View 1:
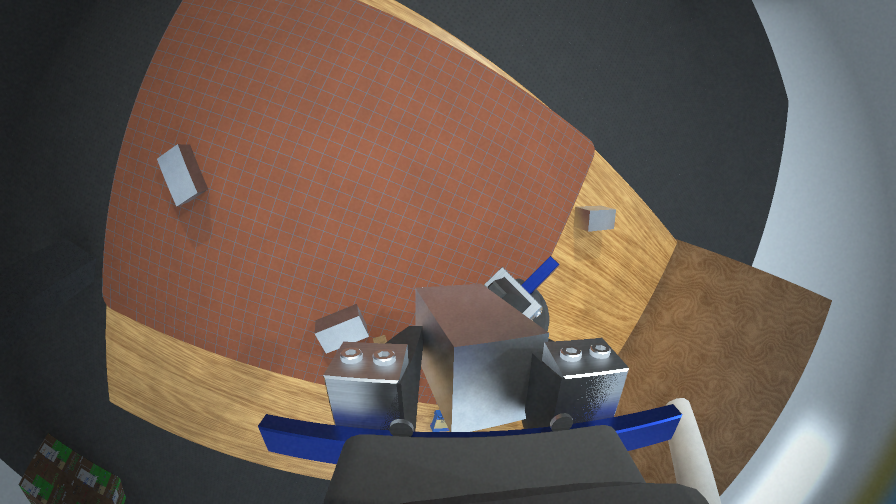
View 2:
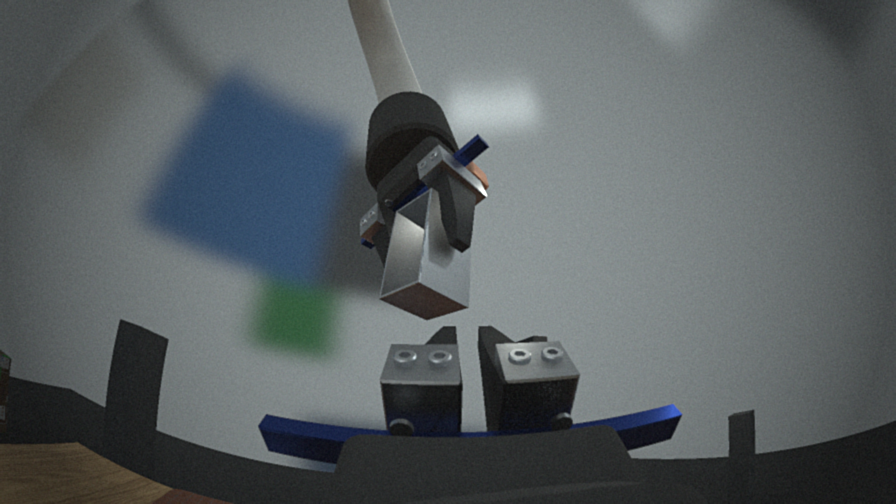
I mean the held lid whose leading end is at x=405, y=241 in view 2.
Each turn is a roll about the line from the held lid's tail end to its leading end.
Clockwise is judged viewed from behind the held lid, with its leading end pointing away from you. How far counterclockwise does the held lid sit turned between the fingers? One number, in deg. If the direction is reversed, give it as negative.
+16
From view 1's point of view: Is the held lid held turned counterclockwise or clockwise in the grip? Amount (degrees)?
Counterclockwise, 16 degrees
